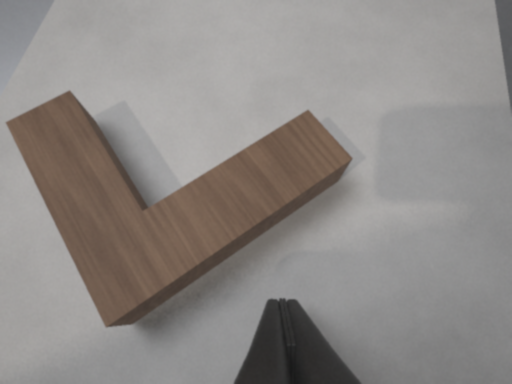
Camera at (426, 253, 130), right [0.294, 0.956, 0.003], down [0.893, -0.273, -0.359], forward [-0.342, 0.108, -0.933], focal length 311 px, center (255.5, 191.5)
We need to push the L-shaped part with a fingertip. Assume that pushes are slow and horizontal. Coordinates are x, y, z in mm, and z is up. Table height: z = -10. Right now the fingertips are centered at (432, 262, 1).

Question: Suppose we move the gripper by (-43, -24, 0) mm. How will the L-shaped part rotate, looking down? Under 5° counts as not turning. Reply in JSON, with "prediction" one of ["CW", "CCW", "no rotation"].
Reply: {"prediction": "no rotation"}

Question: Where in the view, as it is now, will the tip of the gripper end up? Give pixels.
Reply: (197, 232)
